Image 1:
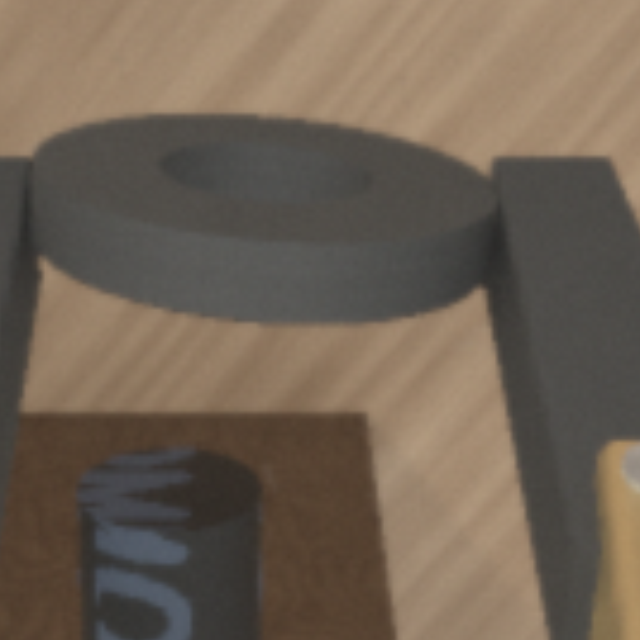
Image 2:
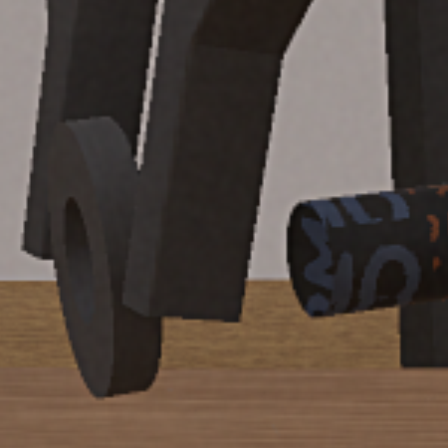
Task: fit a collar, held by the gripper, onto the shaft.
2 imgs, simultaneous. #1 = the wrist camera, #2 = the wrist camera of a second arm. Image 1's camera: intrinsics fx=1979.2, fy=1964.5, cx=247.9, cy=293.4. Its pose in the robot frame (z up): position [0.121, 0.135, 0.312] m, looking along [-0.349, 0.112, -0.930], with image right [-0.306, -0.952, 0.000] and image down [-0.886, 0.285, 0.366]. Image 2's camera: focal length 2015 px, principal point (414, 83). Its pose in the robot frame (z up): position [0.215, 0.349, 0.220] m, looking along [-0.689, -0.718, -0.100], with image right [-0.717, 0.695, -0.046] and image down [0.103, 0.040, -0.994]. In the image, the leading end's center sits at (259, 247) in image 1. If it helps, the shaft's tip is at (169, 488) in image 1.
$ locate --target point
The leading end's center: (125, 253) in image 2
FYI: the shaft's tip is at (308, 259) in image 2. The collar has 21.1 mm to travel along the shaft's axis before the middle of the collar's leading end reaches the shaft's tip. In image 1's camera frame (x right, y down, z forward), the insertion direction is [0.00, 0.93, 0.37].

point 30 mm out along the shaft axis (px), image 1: (163, 121)
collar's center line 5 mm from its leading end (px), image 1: (264, 181)
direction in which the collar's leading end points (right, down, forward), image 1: [-0.08, 0.94, 0.33]
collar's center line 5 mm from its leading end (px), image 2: (85, 259)
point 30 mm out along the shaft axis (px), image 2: (72, 291)
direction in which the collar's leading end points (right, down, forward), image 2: [0.93, -0.12, 0.36]
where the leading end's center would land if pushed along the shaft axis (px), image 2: (286, 232)
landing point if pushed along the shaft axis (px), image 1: (258, 502)
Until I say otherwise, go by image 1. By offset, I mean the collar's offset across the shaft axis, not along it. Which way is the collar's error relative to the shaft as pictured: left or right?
Right
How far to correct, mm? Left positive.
7 mm
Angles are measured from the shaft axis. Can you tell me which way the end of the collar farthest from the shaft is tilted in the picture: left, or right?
Right
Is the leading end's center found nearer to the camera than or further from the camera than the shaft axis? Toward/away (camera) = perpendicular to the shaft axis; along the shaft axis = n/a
nearer
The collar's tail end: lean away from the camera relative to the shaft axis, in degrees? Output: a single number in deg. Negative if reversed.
2
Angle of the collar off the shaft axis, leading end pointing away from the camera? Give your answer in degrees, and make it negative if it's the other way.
-2
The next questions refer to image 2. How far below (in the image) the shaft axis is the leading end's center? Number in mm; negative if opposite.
-4
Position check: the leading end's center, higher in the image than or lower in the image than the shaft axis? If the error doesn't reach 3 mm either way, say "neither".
higher
